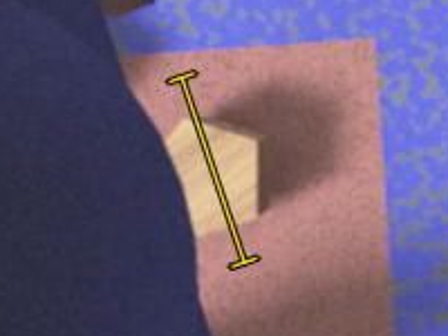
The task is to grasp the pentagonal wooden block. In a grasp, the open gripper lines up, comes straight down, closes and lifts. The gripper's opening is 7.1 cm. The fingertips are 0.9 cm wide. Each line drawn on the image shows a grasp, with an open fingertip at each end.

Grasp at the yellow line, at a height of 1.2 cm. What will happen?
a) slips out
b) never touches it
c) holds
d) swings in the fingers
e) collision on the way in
c
